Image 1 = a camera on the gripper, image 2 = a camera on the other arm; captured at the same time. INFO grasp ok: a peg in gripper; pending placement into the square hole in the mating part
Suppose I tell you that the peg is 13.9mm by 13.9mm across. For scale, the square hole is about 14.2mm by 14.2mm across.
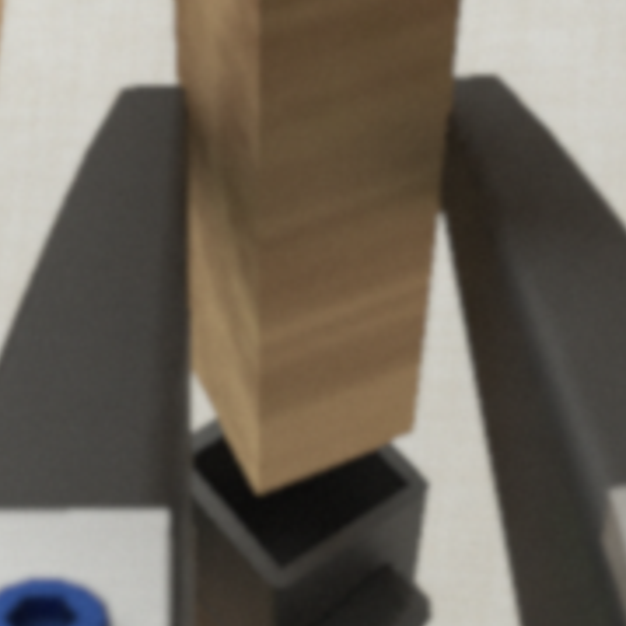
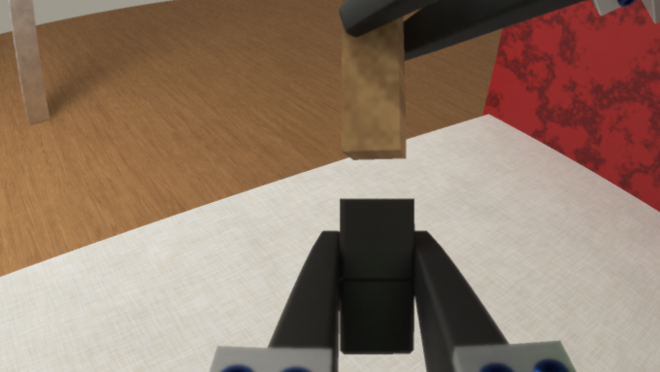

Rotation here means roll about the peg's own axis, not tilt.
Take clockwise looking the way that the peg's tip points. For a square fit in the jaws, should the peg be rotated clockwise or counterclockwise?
Clockwise
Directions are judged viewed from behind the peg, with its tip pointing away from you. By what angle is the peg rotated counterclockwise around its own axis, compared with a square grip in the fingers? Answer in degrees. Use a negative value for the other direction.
22
